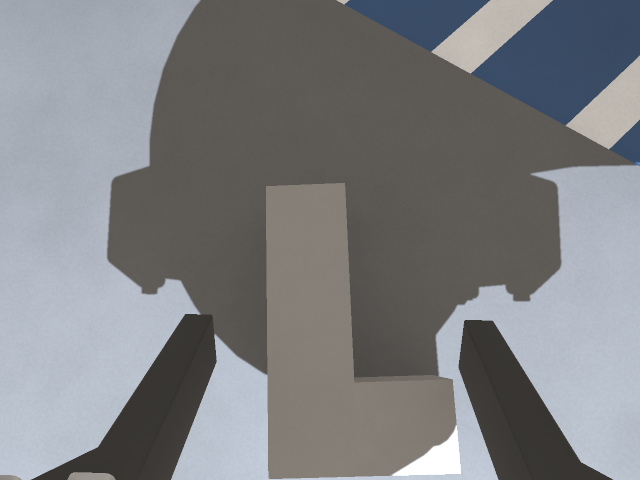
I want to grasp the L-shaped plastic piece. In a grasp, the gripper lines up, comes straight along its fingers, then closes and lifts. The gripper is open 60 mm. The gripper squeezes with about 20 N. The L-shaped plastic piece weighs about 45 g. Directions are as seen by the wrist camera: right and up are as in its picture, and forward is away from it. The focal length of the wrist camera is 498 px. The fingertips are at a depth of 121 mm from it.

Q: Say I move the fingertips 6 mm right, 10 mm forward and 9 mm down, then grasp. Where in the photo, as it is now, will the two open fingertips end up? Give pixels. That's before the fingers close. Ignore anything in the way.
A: (244, 365) and (471, 371)

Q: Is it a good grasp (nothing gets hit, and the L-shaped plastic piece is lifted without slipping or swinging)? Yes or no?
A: Yes
